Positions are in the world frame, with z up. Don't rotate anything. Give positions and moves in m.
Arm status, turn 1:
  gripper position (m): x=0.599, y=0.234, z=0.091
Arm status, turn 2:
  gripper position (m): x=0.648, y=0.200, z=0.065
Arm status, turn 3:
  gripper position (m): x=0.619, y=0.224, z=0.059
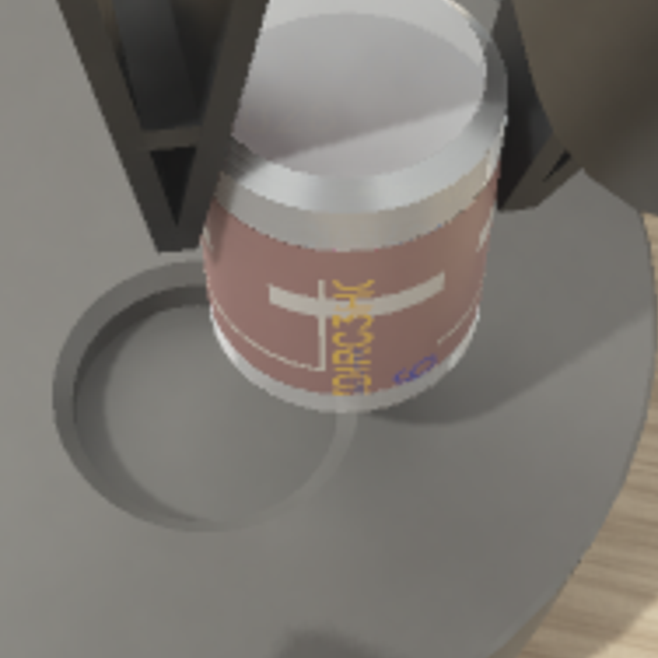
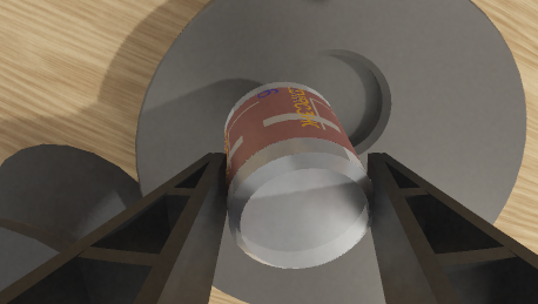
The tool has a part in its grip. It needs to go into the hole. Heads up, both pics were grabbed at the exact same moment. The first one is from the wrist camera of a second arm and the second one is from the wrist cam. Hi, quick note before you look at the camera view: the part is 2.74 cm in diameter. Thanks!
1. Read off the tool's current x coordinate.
0.619
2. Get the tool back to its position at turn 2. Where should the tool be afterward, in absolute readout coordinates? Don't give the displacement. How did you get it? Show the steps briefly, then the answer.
Now at x=0.619, y=0.224, z=0.059
Move by x=0.029, y=-0.024, z=0.006
x: 0.619 + 0.029 = 0.648
y: 0.224 - 0.024 = 0.200
z: 0.059 + 0.006 = 0.065
Final answer: x=0.648, y=0.200, z=0.065
